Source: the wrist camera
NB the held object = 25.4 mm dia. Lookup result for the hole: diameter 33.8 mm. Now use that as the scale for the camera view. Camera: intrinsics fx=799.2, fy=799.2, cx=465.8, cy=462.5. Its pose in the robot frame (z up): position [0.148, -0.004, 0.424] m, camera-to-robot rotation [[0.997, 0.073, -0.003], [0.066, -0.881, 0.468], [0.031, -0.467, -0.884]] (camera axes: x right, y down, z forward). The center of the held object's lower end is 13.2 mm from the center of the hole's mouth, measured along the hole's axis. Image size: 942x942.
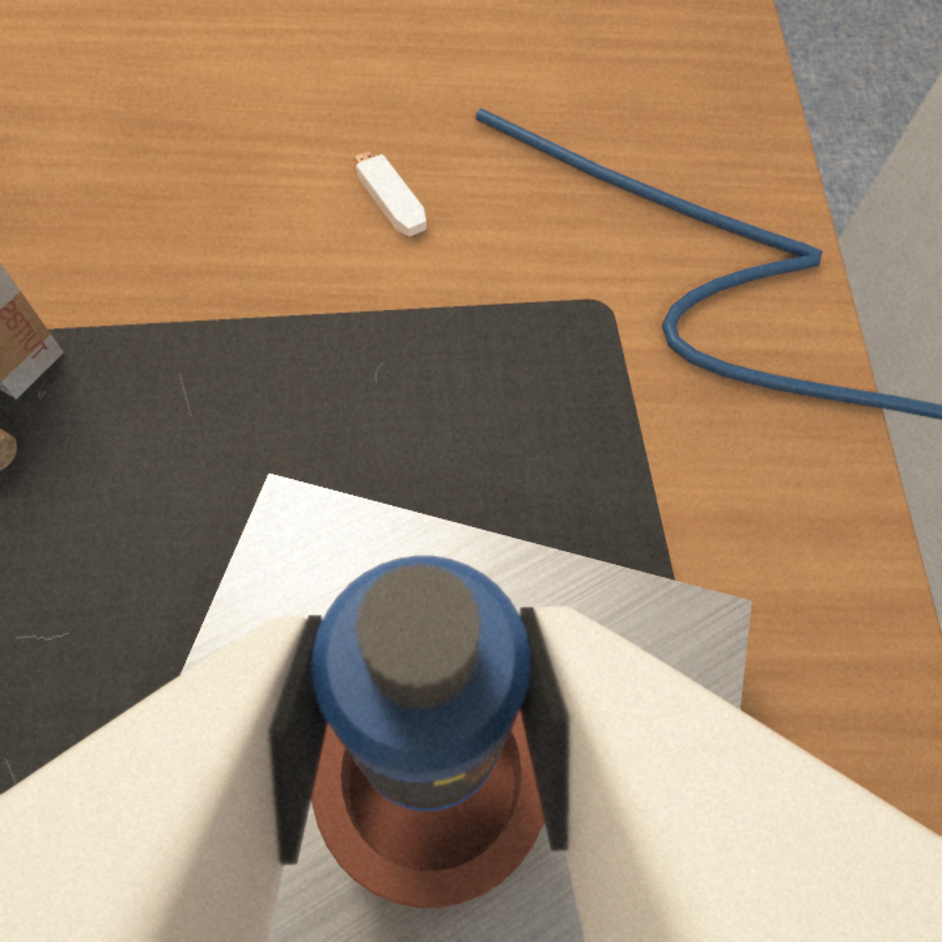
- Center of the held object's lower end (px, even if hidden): (428, 733)
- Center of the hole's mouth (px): (431, 770)
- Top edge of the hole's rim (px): (433, 679)
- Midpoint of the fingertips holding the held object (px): (423, 663)
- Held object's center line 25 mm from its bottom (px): (426, 705)
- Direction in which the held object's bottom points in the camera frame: [-0.03, 0.47, 0.88]
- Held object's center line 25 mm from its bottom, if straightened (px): (426, 705)
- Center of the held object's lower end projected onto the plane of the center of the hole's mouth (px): (429, 745)

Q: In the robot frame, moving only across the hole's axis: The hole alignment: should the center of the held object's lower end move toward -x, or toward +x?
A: +x

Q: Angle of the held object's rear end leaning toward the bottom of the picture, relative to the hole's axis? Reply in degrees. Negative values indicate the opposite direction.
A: 0

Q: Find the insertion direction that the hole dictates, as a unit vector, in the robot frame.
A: [0.00, 0.00, -1.00]

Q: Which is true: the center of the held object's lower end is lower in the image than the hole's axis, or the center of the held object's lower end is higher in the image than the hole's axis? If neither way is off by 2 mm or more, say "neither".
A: Higher

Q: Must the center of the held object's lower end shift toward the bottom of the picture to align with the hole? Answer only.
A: Yes

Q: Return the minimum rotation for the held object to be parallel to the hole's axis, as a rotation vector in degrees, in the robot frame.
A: [0, 0, 0]

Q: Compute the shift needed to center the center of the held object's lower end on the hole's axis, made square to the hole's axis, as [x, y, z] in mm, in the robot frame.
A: [0.8, -4.4, 0.0]
